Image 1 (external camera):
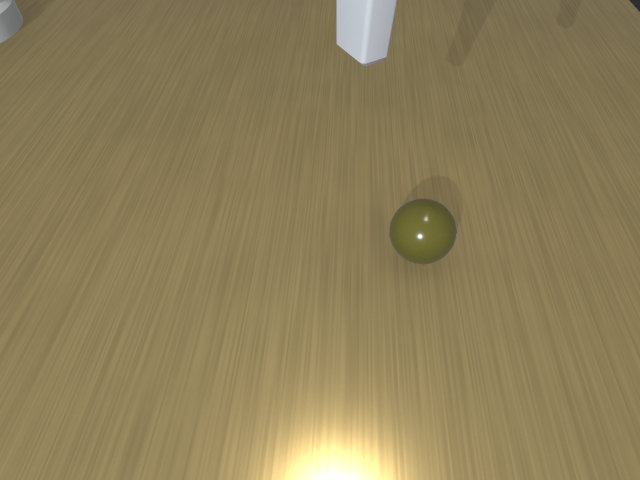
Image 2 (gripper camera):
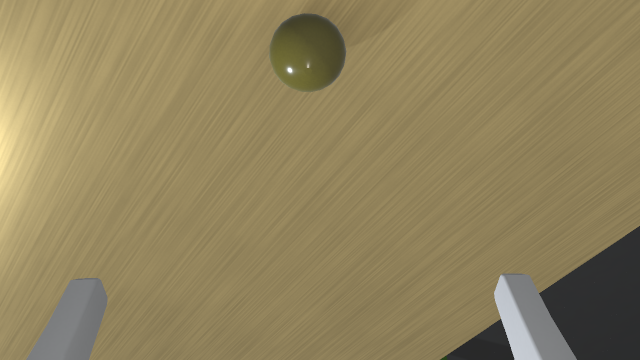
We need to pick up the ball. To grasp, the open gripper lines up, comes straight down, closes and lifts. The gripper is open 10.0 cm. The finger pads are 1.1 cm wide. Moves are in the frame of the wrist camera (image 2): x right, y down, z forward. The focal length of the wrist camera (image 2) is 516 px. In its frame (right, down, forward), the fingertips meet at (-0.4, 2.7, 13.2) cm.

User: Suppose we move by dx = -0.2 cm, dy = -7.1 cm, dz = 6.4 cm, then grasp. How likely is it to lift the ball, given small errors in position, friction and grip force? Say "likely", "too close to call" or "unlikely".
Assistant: unlikely

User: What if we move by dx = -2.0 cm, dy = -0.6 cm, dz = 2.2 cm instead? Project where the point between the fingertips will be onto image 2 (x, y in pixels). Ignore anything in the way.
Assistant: (238, 252)

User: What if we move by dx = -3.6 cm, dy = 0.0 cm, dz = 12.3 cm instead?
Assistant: (238, 235)

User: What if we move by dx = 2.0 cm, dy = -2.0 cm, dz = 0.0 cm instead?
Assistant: (381, 208)

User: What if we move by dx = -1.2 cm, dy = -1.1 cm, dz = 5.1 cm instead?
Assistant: (273, 226)

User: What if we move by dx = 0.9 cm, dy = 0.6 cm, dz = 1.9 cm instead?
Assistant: (336, 292)

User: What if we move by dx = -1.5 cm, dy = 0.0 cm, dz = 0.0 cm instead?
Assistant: (243, 286)

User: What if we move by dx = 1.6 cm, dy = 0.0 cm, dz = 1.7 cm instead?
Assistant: (360, 274)
